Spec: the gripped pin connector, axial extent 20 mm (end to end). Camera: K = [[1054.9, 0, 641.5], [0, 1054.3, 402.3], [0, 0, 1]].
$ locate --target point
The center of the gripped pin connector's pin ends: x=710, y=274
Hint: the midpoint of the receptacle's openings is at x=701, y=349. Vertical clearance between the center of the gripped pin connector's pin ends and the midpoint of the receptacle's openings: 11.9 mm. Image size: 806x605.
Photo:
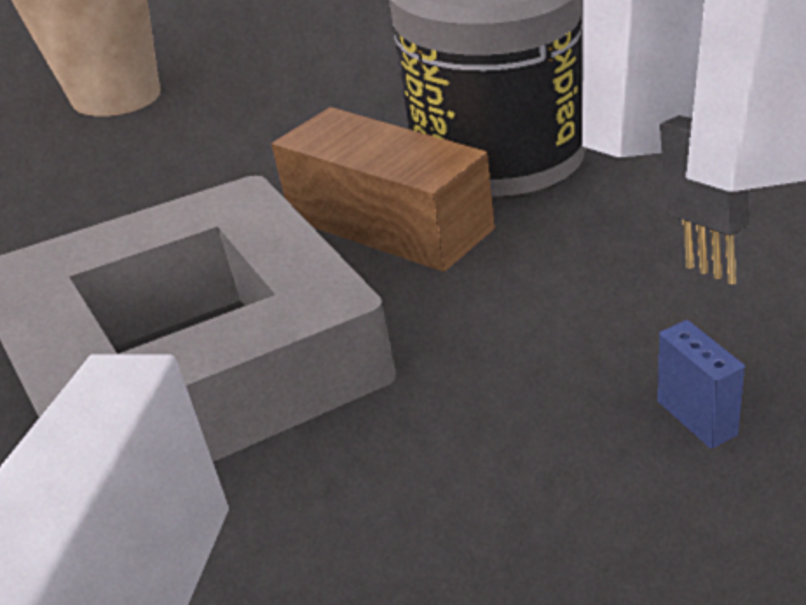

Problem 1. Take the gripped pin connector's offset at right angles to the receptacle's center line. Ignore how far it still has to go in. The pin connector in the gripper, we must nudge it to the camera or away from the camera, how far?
To the camera, 1 mm.
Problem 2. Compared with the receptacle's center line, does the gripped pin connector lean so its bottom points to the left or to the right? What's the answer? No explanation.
Right
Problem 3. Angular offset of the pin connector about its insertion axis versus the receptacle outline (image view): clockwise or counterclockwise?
counterclockwise
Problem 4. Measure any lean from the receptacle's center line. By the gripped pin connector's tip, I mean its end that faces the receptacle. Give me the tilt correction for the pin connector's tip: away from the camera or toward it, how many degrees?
Away from the camera, 7.8°
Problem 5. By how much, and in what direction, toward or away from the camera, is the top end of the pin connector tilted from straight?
7.8° away from the camera
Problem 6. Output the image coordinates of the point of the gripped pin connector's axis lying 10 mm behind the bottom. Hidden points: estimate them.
x=706, y=204
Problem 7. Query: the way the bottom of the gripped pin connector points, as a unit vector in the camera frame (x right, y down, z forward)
[0.09, 0.82, 0.56]
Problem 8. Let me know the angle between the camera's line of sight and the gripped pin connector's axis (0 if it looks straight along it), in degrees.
62.6
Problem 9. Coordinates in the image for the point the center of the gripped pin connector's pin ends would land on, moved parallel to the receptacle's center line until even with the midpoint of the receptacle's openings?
x=706, y=344
